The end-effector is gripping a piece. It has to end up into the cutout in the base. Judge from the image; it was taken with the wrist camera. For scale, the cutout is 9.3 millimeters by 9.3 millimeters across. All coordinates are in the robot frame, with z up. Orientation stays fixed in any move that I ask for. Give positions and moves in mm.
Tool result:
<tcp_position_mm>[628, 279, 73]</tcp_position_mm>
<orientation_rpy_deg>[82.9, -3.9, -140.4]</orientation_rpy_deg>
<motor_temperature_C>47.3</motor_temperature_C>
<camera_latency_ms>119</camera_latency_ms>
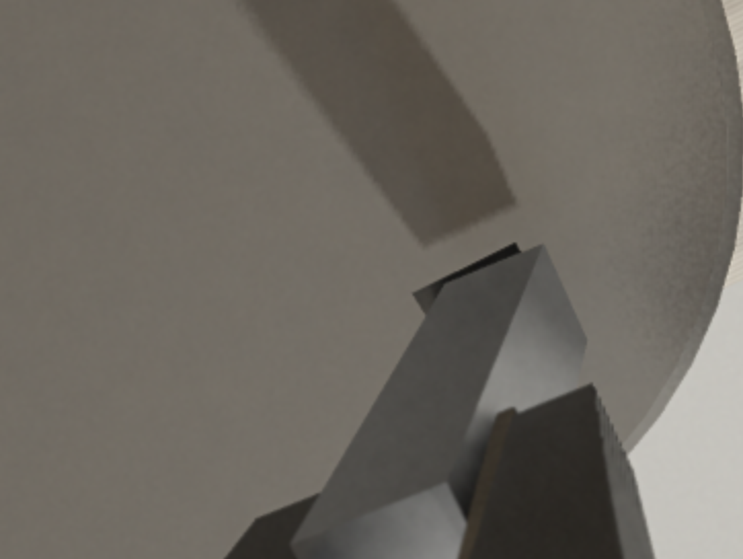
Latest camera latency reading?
119 ms
